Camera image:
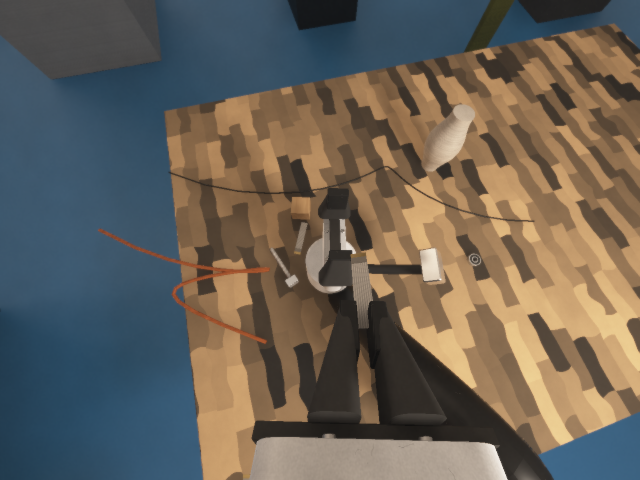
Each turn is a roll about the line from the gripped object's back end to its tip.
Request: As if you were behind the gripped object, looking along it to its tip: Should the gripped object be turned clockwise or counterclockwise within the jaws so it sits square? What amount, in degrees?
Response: Clockwise, 13°
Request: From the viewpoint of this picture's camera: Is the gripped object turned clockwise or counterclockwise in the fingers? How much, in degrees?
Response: Counterclockwise, 13°
